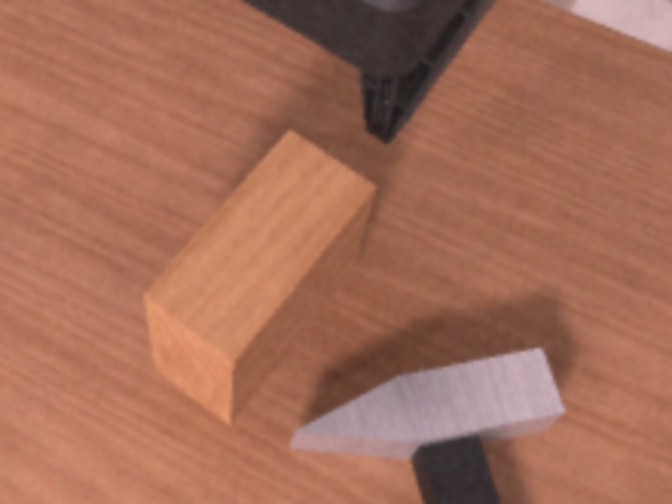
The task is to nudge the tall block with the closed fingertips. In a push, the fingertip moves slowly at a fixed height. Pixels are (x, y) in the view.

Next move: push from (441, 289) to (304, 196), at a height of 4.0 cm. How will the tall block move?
It slides, and turns counterclockwise by about 35° (seen from above).
